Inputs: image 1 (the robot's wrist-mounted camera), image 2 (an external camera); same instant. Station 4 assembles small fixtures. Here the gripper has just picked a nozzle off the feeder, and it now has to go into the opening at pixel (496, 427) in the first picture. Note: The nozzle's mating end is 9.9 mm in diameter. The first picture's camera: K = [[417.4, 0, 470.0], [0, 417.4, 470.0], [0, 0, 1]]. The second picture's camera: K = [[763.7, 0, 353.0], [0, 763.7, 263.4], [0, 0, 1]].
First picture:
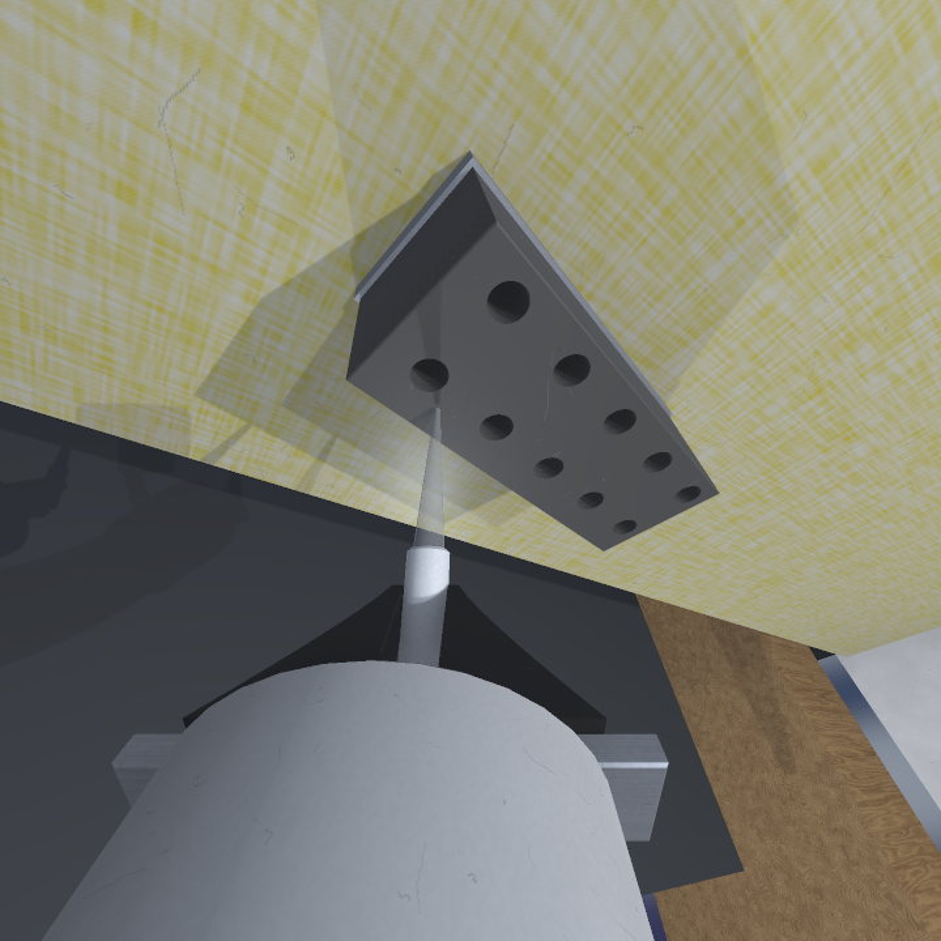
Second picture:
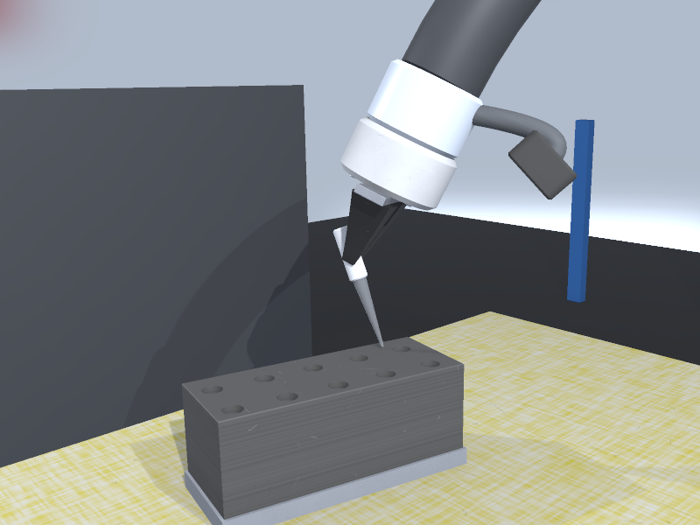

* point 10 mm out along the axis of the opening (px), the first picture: (500, 445)

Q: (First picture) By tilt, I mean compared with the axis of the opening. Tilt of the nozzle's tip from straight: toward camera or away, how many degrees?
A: Toward, 20°

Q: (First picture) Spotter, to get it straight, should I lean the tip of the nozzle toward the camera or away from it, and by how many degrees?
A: Away from the camera, 20°
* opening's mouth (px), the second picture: (358, 358)
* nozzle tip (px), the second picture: (382, 346)
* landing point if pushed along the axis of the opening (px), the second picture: (382, 348)

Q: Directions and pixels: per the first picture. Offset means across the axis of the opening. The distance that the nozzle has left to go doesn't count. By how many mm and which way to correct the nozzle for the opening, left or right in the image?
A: 20.8 mm right

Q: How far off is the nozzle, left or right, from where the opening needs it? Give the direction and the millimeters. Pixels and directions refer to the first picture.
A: 20.8 mm left

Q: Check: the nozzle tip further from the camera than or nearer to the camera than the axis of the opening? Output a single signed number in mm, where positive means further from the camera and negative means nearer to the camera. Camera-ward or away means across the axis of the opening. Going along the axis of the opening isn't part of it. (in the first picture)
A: -14.5

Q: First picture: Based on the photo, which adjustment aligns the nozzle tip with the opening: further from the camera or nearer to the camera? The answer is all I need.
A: further
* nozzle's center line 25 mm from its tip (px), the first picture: (433, 473)
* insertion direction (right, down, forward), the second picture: [0.02, 0.97, 0.23]
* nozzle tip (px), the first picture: (437, 409)
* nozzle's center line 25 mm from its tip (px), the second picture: (371, 313)
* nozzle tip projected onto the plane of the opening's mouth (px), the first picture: (437, 406)

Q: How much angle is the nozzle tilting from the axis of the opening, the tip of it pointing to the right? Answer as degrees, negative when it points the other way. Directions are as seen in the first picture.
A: +9
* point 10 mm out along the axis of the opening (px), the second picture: (358, 344)

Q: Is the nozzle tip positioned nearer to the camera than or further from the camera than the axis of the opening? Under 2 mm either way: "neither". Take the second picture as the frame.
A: further

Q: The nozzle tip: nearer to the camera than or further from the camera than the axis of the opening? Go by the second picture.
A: further

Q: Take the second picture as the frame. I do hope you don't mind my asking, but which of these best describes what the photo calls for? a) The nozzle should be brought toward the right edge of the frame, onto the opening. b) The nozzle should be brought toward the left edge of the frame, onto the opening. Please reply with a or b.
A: b

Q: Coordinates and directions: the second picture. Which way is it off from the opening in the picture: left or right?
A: Right

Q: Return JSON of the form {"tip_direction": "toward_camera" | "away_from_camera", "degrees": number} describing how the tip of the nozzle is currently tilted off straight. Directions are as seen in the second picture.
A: {"tip_direction": "toward_camera", "degrees": 11}

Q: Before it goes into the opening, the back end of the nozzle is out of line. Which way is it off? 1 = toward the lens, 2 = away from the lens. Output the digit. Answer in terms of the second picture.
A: 2
